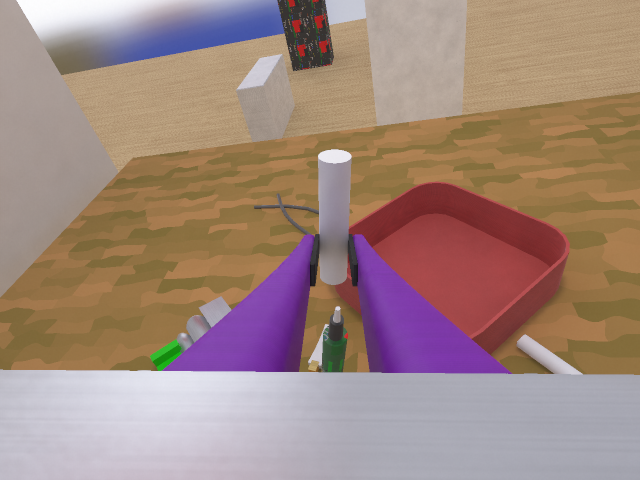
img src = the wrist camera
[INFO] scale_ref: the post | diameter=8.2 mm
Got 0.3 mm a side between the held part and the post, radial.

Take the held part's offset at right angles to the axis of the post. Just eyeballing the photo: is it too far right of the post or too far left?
It's too far left.
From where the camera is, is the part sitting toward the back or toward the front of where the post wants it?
front
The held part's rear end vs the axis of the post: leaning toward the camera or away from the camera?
Away
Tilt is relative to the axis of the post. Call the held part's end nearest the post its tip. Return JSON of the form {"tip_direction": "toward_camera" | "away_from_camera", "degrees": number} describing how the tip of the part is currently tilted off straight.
{"tip_direction": "toward_camera", "degrees": 12}
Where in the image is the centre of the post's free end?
[337, 308]
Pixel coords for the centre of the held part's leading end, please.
[333, 276]
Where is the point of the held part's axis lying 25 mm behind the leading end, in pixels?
[333, 227]
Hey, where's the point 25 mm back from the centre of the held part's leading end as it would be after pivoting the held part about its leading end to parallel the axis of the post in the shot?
[336, 236]
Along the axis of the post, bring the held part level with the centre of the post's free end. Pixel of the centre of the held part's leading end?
[330, 318]
